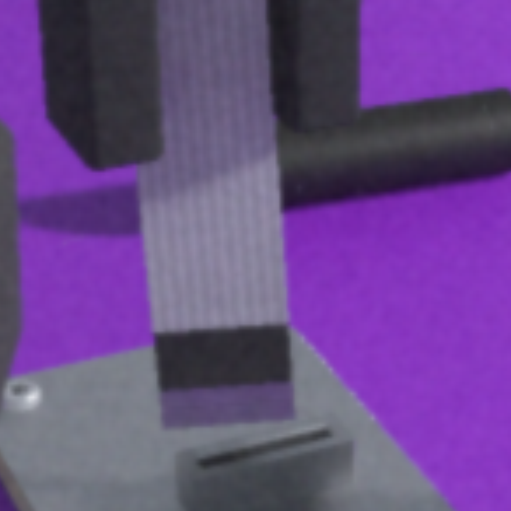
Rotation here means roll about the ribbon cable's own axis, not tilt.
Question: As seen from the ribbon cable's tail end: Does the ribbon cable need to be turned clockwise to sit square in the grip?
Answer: No

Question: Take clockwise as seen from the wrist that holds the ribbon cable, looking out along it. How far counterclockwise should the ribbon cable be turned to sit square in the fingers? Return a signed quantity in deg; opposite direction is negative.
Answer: 22
